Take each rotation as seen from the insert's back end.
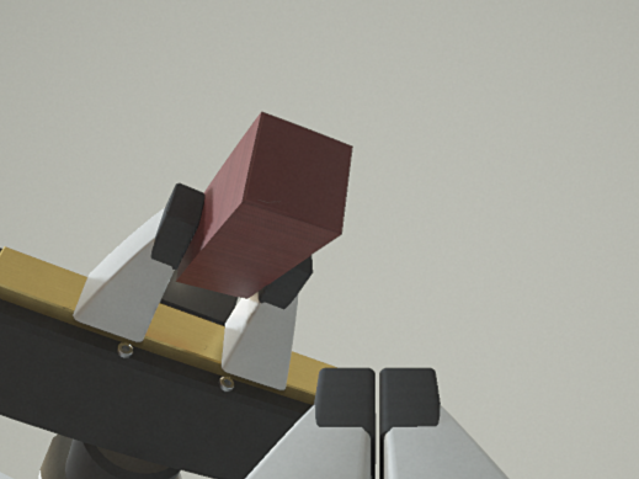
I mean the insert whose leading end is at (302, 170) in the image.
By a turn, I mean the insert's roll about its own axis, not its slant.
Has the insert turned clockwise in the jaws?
yes
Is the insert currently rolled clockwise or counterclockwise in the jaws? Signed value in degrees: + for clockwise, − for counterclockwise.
7
